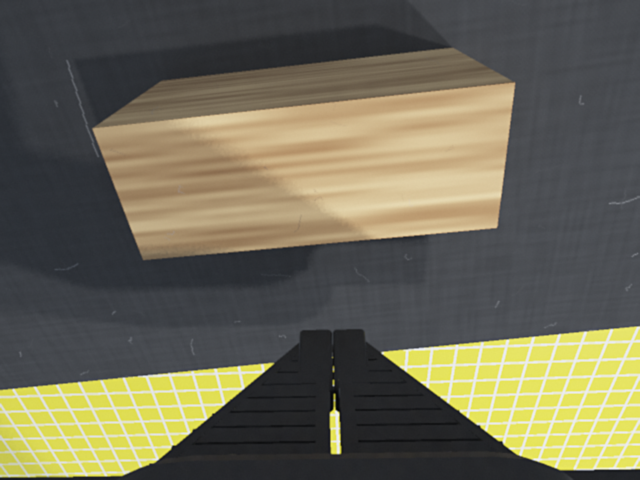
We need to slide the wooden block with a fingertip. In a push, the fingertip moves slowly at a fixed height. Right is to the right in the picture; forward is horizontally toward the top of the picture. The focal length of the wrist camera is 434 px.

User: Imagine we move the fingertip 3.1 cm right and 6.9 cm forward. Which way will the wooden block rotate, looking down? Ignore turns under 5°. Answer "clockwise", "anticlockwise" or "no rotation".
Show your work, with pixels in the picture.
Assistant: The push goes from (332, 341) to (498, 77).
In the picture, it goes mostly up.
The center of mass is at (309, 145). Projected to the push's height, it's at (309, 158).
The push's line passes right of the center of mass.
Pushing up, right of the center of mass, turns it counterclockwise.
Answer: anticlockwise

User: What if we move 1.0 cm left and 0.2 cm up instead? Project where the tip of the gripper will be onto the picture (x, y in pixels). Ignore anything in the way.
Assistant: (296, 345)

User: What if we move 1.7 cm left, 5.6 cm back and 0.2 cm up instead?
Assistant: (280, 467)

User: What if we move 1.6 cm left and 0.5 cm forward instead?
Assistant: (274, 327)
